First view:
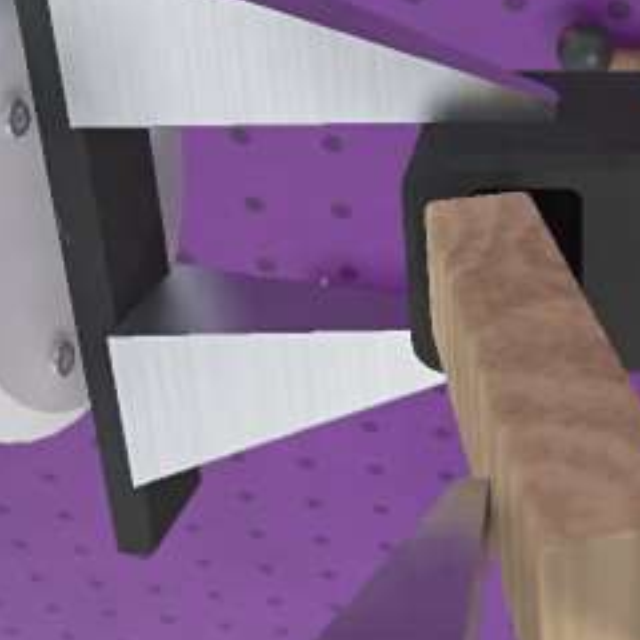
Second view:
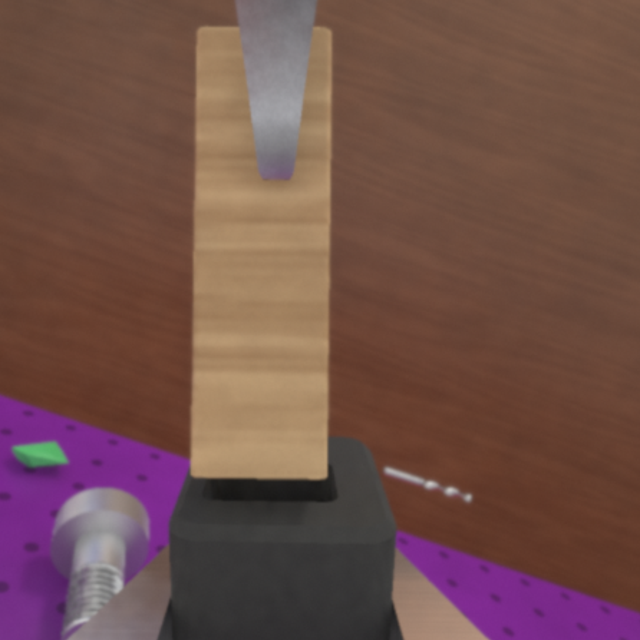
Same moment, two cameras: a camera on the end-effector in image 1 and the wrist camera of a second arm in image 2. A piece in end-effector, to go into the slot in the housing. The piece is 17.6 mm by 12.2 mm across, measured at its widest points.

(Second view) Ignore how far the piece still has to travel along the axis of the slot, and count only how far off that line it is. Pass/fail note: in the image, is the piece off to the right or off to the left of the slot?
Off to the left
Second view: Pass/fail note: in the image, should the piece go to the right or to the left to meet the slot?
To the right
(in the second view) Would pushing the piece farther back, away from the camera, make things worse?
No
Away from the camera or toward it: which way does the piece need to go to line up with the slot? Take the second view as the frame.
away
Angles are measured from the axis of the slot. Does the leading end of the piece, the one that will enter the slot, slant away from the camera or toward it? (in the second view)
toward
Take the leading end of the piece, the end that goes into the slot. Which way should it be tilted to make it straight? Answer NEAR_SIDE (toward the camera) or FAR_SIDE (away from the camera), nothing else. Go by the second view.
FAR_SIDE
